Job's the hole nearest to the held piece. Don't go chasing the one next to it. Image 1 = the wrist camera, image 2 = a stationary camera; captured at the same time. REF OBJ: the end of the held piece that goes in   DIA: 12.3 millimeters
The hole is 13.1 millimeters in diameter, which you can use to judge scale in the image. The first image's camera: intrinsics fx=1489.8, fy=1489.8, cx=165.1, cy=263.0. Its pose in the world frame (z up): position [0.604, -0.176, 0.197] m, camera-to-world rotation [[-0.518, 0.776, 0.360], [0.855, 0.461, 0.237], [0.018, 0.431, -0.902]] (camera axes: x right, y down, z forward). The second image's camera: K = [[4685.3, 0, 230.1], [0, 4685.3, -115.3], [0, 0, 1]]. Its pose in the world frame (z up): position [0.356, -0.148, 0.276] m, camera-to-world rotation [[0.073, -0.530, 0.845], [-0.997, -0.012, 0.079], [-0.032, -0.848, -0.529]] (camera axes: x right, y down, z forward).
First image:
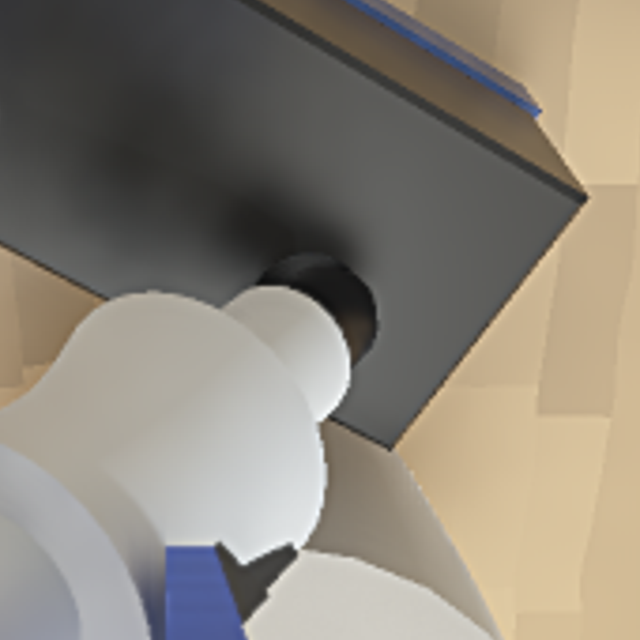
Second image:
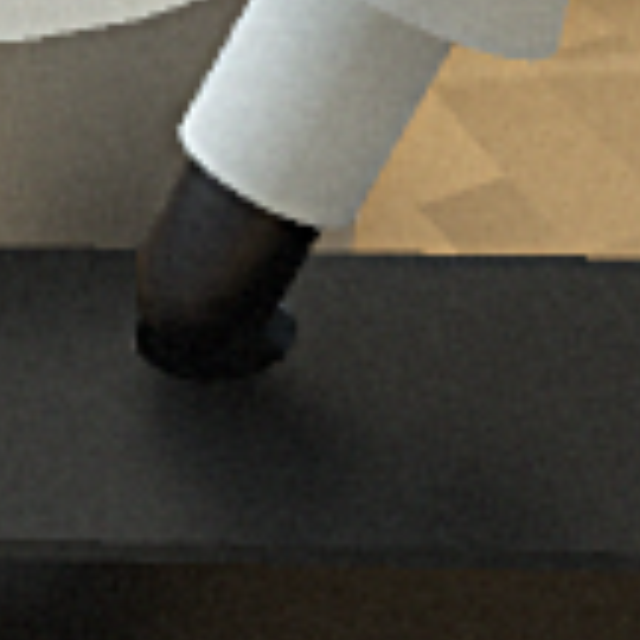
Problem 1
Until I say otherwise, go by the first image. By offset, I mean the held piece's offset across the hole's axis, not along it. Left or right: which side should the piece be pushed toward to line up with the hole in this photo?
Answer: left
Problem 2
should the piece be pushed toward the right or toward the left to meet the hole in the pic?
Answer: toward the left
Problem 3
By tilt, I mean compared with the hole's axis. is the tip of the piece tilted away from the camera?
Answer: yes
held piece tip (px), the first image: (343,303)
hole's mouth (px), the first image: (306,304)
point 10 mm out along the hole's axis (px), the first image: (316,345)
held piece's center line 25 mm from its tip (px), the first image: (238,392)
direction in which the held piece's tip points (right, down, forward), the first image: [0.53, -0.35, 0.78]
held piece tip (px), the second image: (181,325)
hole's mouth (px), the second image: (214,330)
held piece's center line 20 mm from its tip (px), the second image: (296,121)
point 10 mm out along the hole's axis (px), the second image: (210,232)
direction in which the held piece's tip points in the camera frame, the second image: [-0.46, 0.85, 0.26]
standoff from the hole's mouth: 3.2 mm
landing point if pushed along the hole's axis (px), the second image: (183,356)
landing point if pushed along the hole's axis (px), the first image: (339,290)
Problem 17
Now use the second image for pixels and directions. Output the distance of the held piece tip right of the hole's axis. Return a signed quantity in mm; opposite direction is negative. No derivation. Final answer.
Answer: -2.7
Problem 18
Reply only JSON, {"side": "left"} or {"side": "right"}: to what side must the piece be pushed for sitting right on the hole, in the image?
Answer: {"side": "right"}
